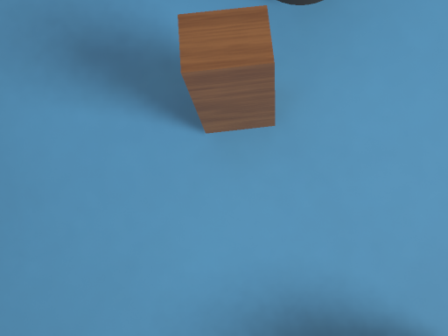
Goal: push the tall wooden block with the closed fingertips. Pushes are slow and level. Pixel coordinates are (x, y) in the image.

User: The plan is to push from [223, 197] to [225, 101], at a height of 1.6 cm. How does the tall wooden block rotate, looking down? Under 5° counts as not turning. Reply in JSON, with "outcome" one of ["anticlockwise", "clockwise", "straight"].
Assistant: {"outcome": "clockwise"}
